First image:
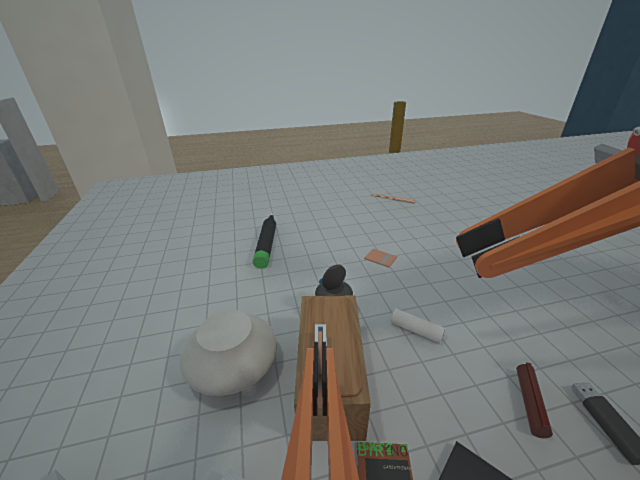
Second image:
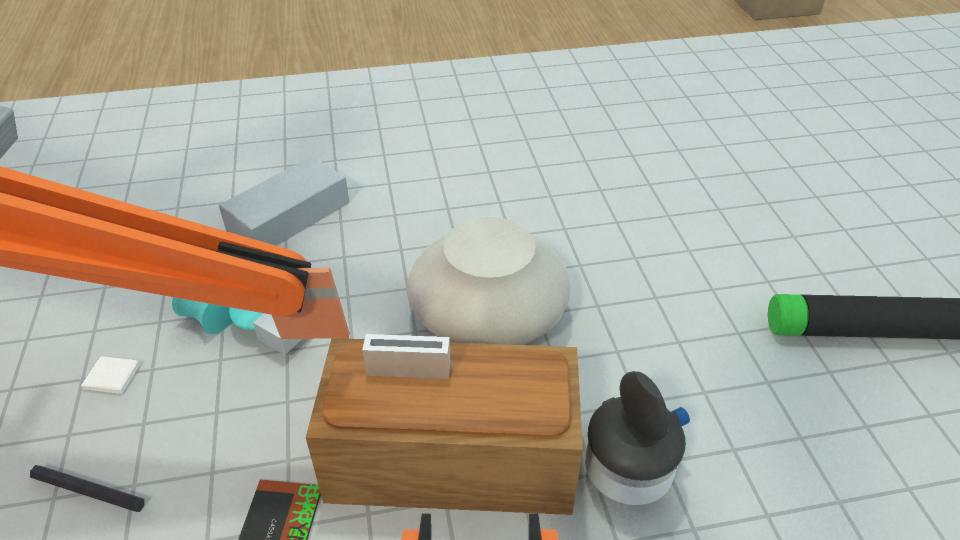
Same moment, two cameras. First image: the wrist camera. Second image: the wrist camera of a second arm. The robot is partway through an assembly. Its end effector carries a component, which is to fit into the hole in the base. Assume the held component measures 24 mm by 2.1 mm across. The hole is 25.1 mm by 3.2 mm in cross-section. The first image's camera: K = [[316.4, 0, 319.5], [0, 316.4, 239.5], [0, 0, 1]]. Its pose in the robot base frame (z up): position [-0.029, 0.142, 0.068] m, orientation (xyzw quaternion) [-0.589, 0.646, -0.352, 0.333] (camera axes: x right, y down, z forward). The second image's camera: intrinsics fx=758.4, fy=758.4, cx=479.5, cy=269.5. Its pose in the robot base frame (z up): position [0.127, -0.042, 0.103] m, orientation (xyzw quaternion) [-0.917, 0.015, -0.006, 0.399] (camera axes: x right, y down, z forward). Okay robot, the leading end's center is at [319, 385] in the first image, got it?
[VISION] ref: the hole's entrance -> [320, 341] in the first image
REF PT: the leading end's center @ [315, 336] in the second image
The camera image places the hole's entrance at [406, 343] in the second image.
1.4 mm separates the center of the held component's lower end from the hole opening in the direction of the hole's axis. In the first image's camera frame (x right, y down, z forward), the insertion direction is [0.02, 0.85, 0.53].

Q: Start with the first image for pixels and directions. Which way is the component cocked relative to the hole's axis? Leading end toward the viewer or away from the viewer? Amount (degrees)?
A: away, 4.5°
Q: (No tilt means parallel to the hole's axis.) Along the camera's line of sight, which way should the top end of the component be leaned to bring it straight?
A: Away from the camera
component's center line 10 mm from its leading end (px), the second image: [308, 317]
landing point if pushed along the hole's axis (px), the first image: [320, 387]
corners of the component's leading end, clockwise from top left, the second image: [282, 335], [349, 334], [348, 338], [281, 339]
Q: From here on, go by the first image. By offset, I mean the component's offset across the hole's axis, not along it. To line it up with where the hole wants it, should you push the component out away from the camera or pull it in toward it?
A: Push out
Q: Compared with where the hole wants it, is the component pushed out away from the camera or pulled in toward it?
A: Pulled in
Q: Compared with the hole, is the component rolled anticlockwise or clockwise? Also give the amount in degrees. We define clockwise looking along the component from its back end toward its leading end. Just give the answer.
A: 0.0°
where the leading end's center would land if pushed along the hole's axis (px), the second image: [316, 339]
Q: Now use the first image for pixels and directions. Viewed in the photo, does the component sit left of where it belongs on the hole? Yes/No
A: Yes
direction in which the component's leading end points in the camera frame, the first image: [0.00, 0.80, 0.59]
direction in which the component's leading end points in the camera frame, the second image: [0.08, 0.72, 0.69]
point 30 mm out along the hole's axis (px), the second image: [399, 280]
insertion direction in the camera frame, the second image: [0.00, 0.73, 0.68]
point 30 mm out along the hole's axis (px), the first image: [319, 307]
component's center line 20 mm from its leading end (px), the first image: [319, 365]
